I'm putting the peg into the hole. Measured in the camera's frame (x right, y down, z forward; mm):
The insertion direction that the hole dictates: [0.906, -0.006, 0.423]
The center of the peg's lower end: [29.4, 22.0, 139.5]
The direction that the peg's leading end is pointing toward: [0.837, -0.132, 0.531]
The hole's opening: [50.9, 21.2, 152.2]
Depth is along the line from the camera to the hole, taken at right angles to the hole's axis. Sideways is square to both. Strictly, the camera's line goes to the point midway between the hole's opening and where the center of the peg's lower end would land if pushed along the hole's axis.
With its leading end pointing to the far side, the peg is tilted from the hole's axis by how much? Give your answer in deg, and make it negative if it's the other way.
6
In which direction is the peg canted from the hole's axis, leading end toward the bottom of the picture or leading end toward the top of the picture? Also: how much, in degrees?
9° up
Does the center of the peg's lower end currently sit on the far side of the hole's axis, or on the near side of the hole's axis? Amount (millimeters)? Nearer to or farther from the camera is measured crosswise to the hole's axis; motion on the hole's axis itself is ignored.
2.3 mm to the near side
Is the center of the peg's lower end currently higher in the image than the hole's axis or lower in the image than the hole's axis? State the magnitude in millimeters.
1.1 mm lower
